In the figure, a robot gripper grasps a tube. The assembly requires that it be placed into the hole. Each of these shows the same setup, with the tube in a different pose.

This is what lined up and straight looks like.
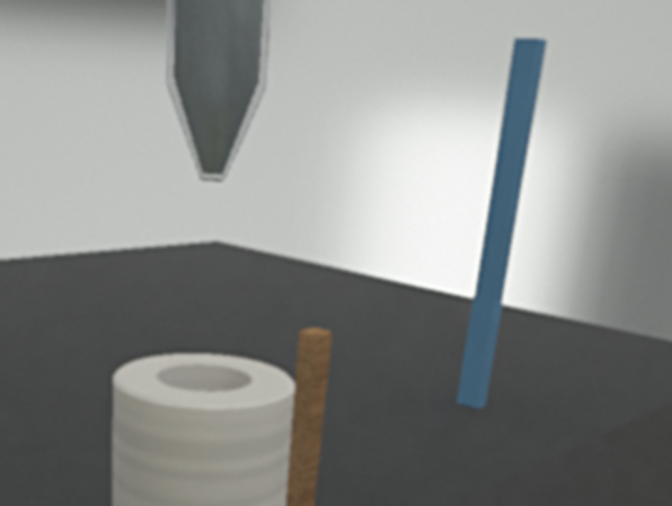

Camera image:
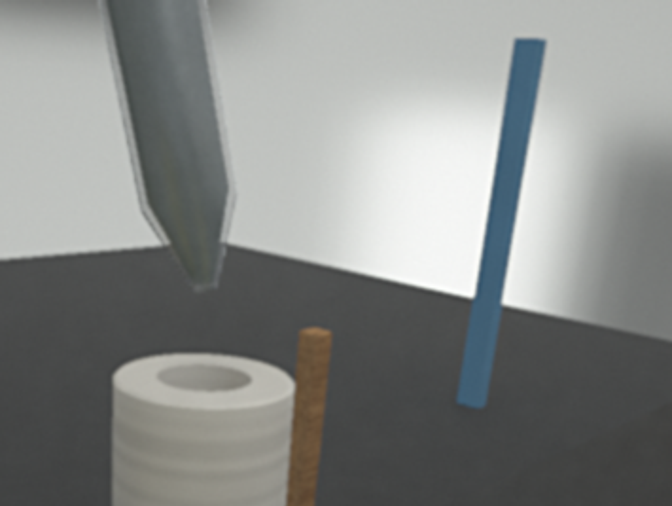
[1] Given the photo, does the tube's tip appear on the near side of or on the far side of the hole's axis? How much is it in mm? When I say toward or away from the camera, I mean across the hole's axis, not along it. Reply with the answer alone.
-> near side, 1.7 mm
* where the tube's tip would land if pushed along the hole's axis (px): x=201, y=381

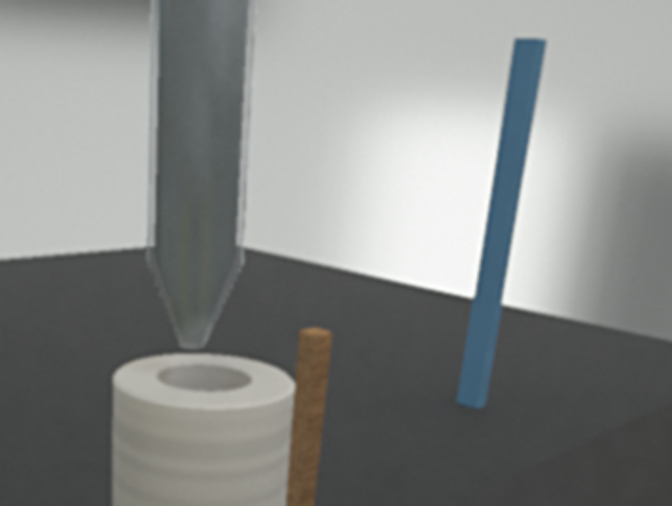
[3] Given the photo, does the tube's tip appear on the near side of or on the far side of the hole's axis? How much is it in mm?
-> near side, 1.5 mm
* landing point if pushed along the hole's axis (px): x=190, y=380

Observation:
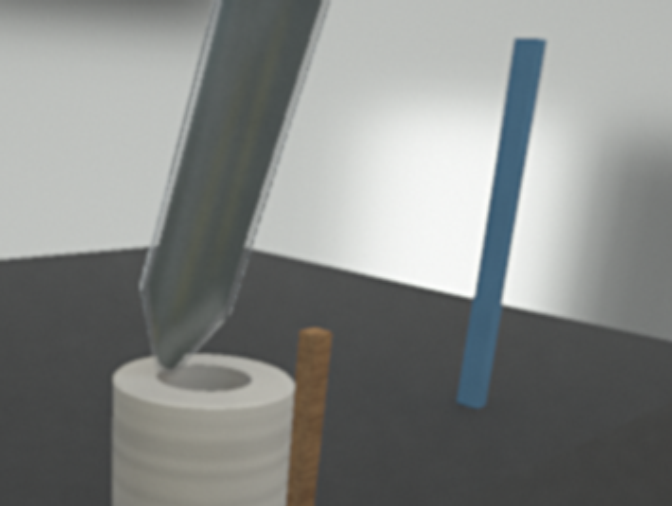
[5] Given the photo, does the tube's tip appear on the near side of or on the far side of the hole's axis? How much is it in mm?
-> far side, 1.1 mm
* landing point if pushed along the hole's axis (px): x=165, y=373

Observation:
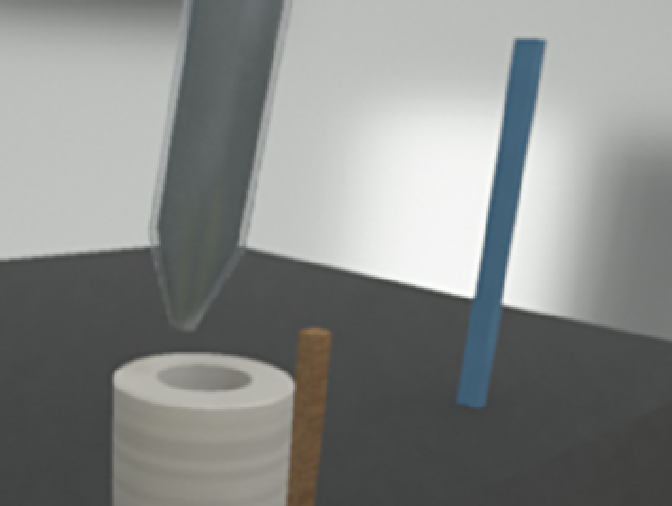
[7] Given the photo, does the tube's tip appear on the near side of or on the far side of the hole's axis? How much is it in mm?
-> near side, 3.6 mm
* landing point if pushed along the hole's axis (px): x=179, y=384

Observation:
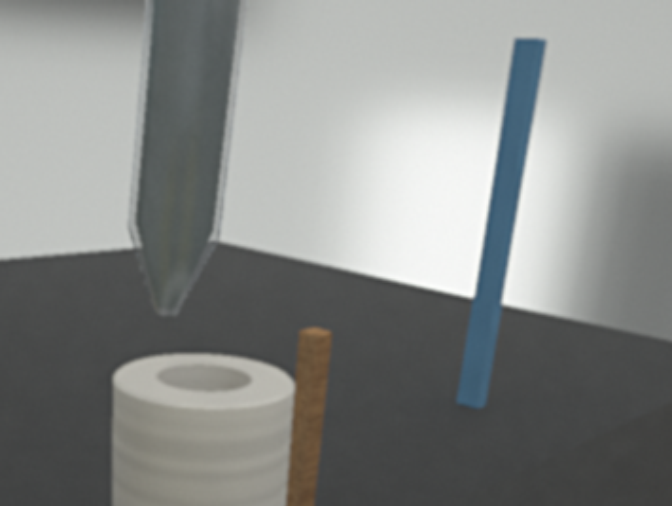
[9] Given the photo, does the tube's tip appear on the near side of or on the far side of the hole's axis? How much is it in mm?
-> far side, 4.9 mm
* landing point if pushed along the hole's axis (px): x=164, y=365

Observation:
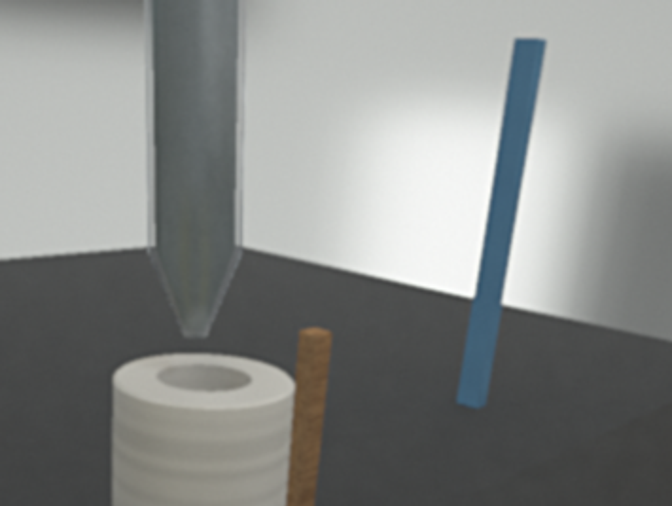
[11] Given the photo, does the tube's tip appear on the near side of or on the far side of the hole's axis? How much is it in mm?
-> far side, 0.7 mm
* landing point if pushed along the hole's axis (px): x=193, y=375

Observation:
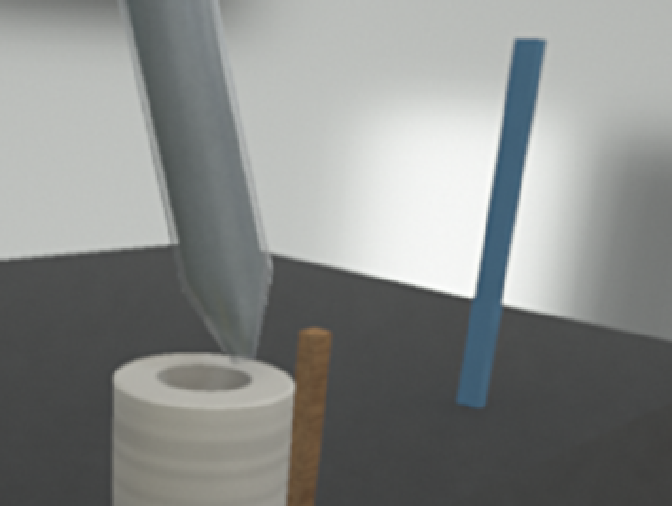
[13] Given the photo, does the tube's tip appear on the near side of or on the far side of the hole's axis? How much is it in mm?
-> near side, 1.4 mm
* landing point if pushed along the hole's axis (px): x=242, y=382
